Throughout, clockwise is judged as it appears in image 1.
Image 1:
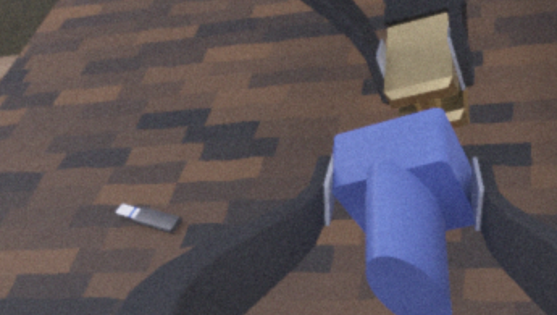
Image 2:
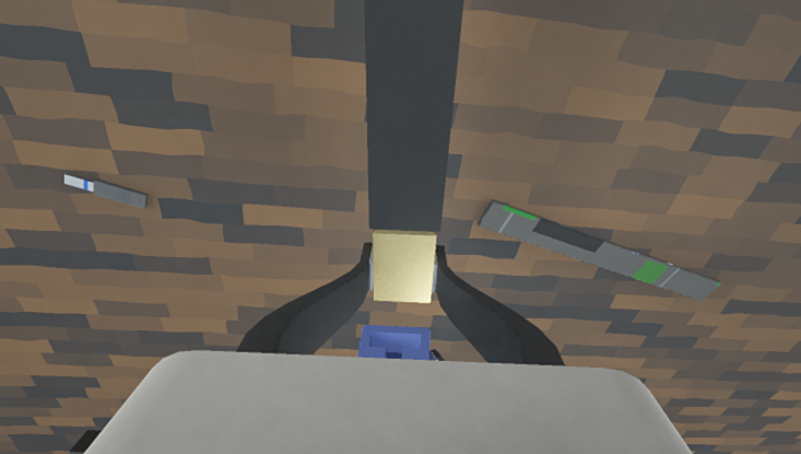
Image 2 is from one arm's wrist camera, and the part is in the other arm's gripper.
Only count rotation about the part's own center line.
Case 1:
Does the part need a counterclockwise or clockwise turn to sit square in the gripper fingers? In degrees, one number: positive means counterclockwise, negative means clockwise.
-21
